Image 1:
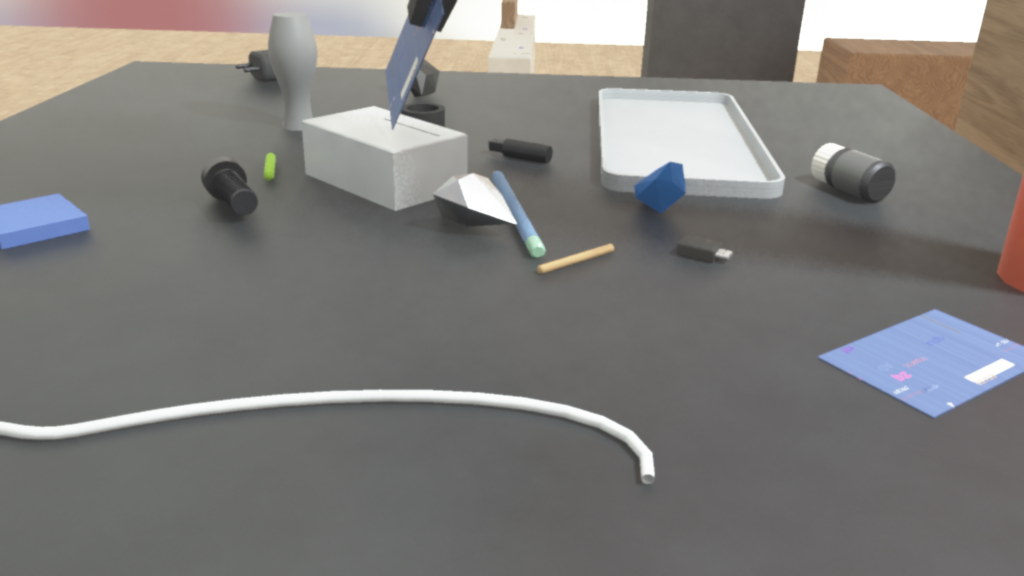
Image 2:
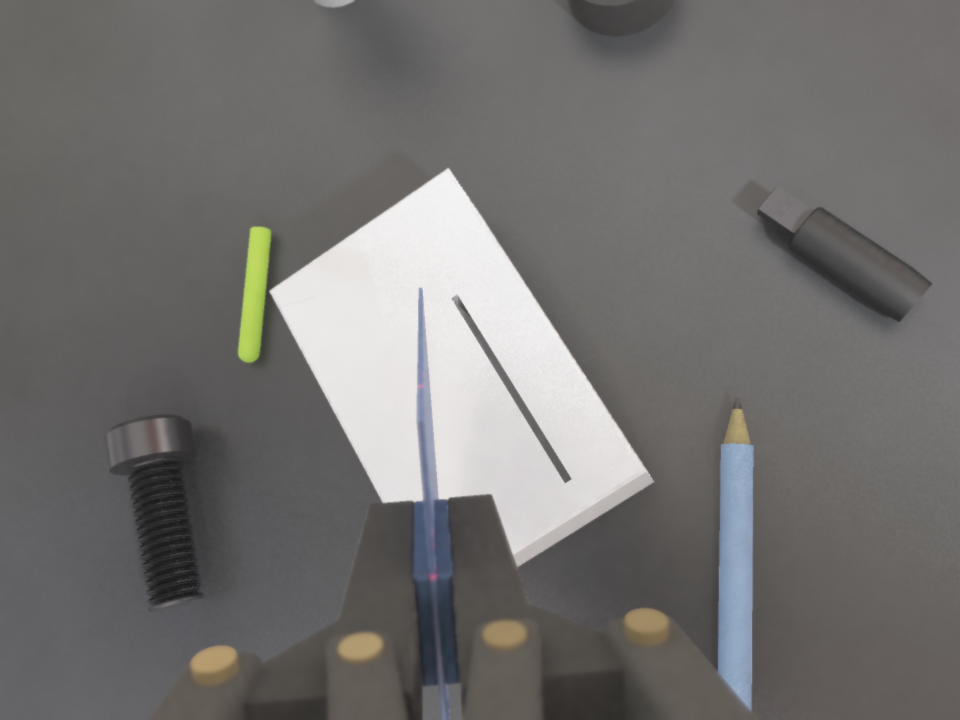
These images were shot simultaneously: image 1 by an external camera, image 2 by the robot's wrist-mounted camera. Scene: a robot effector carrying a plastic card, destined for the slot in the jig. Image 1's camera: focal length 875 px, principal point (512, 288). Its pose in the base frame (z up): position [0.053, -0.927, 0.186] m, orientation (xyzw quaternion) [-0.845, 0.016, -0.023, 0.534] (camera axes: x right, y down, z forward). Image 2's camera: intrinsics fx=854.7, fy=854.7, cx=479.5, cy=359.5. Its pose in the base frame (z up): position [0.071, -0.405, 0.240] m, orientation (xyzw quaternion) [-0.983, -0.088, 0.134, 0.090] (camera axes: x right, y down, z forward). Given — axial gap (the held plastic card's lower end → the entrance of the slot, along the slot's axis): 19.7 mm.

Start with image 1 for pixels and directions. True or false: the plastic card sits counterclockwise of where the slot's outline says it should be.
False.
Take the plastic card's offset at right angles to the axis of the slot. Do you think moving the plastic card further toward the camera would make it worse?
Yes
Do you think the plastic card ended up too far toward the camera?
Yes
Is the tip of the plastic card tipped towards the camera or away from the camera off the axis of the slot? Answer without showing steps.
Away
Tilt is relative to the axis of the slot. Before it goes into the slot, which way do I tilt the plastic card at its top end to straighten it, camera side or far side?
Far side
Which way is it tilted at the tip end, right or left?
left
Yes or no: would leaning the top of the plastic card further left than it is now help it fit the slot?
yes
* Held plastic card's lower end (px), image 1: (389, 99)
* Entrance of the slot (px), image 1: (410, 127)
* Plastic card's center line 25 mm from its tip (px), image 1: (402, 68)
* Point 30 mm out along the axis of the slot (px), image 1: (409, 79)
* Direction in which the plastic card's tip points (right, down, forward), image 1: [-0.41, 0.59, 0.69]
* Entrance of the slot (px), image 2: (509, 385)
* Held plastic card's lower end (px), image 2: (429, 405)
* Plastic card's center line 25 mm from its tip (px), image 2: (430, 445)
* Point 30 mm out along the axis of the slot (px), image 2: (478, 360)
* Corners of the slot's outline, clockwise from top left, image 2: (451, 299), (458, 295), (571, 477), (564, 482)
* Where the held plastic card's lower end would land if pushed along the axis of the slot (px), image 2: (453, 417)
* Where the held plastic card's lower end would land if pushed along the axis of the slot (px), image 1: (390, 131)
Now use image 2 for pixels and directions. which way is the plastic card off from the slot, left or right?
left
